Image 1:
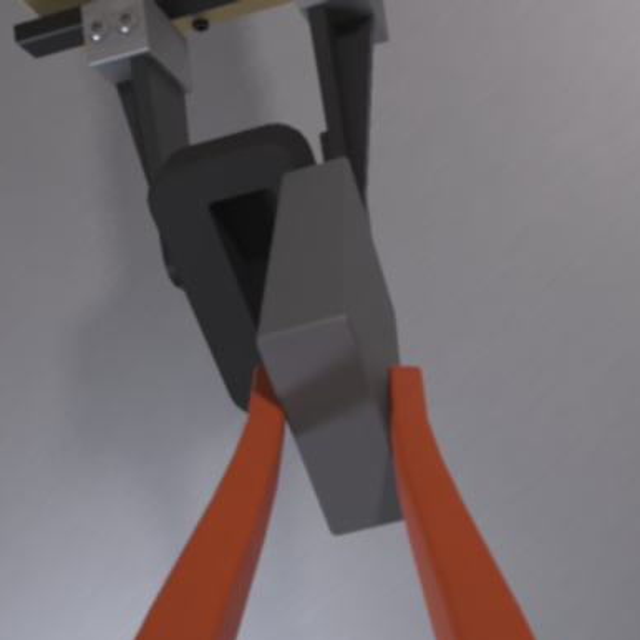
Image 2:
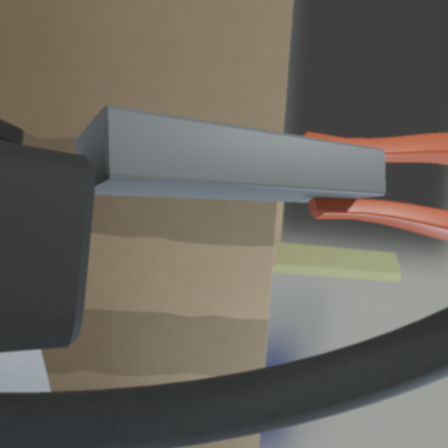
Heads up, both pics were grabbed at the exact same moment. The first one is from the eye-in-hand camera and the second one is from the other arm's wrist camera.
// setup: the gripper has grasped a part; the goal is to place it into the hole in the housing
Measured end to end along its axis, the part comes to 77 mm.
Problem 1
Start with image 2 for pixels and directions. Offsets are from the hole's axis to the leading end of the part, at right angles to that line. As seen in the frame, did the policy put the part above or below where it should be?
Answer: Above
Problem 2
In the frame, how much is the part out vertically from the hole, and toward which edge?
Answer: 19.2 mm, toward the top edge
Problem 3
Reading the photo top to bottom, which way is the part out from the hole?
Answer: Toward the top
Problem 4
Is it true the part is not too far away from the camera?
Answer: Yes
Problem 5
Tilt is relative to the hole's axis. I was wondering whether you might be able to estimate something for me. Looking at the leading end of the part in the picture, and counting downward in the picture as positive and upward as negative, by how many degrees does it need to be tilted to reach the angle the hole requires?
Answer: -6°
